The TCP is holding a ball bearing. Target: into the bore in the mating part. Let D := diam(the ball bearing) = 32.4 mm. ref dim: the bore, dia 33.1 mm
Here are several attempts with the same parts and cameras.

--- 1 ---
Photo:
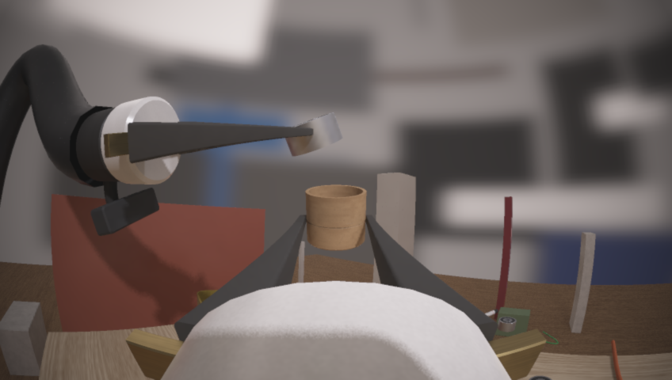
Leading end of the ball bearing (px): [317, 146]
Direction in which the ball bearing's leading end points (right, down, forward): [0.33, 0.90, 0.28]

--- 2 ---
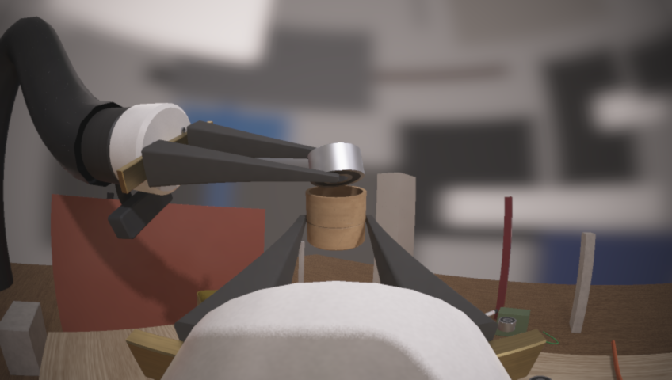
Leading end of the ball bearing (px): [337, 179]
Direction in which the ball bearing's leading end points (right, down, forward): [0.12, 0.96, -0.26]

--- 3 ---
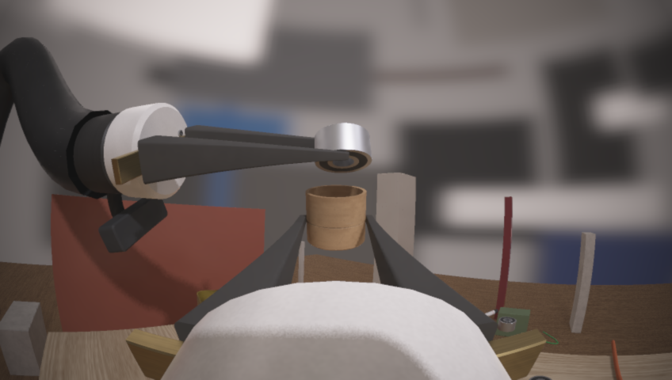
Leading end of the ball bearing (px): [343, 162]
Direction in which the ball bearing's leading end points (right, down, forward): [0.04, 0.95, -0.32]

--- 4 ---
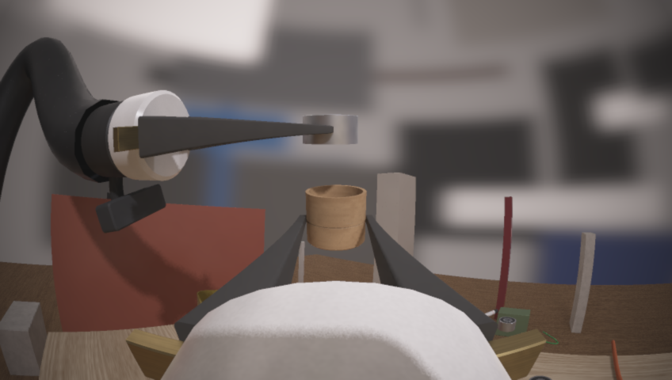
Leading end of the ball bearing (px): [330, 143]
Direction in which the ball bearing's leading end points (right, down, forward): [0.00, 0.98, 0.21]

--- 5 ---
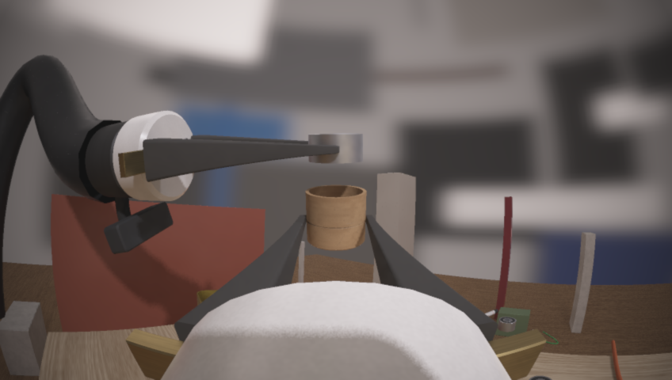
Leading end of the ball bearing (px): [335, 160]
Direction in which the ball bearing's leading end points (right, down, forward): [0.01, 0.98, 0.19]

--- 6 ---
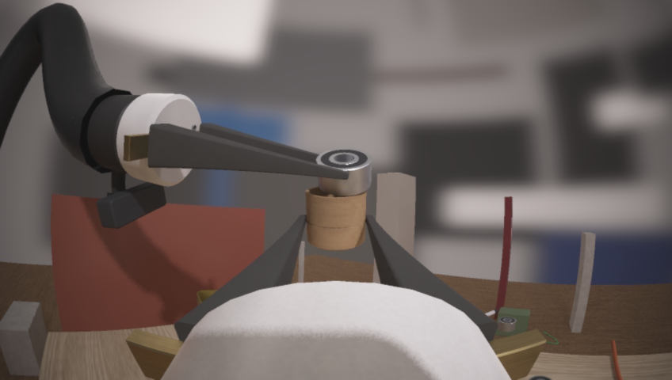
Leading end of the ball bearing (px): [344, 182]
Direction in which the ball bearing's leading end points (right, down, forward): [0.03, 0.87, 0.50]

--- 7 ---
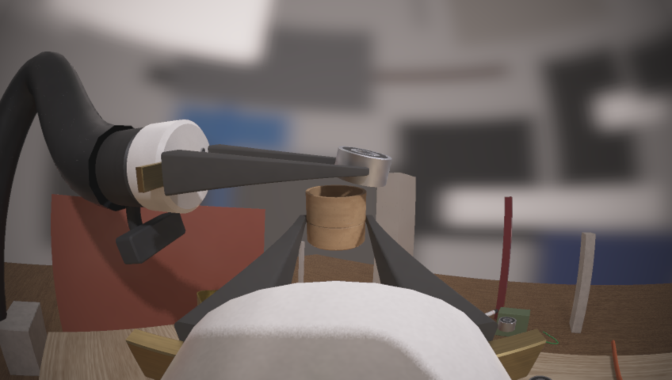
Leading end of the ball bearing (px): [359, 178]
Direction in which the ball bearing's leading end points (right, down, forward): [-0.19, 0.94, 0.27]

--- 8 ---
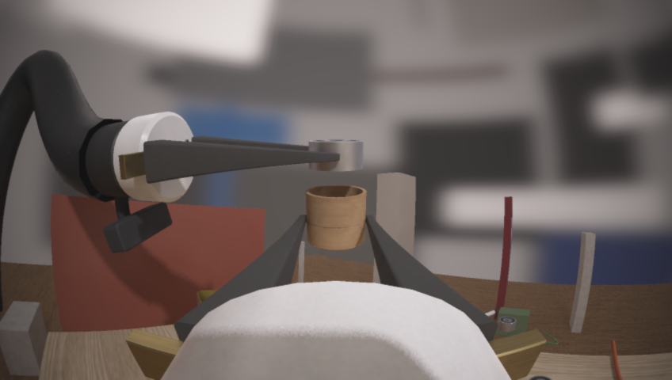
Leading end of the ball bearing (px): [335, 167]
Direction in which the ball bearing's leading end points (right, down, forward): [0.00, 0.98, 0.21]
